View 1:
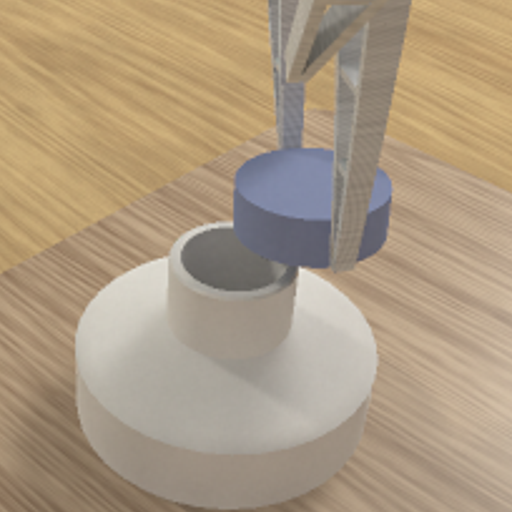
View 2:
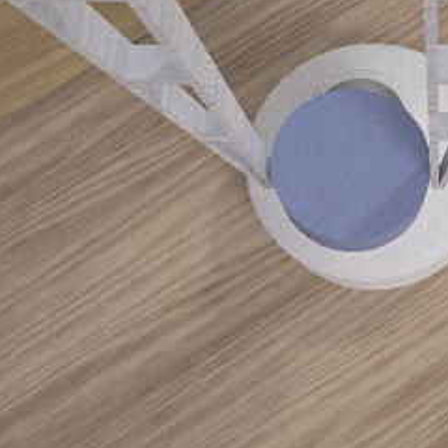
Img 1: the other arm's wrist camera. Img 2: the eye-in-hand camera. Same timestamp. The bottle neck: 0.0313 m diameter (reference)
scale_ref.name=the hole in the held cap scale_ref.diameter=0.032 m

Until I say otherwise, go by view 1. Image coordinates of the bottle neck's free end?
(234,257)
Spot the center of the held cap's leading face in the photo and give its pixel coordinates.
(310,228)
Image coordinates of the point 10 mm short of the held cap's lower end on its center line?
(312,190)
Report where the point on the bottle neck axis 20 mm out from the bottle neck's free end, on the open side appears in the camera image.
(239,187)
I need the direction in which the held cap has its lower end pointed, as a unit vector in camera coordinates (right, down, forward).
[0.02, 0.88, 0.47]
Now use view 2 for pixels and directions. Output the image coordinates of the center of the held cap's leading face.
(353,180)
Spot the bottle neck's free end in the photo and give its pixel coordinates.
(359,122)
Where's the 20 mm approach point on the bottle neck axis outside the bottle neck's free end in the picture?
(348,88)
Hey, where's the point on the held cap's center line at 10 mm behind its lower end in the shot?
(352,166)
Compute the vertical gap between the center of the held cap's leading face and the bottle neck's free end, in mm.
6.8
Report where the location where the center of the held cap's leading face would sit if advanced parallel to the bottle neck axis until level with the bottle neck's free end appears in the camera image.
(356,188)
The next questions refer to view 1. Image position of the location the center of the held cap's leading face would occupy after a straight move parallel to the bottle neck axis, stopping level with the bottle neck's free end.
(307,250)
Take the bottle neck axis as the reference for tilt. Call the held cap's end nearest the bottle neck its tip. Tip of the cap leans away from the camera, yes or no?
No
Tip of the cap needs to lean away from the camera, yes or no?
Yes
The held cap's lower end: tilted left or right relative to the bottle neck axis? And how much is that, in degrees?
2.7° right
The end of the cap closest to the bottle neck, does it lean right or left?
It leans right.
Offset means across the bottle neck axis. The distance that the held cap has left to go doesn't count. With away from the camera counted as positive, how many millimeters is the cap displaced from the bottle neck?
6.0 mm
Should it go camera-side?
Yes.
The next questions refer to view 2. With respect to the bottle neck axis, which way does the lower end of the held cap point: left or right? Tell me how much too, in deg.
5.8° left
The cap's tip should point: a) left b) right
b
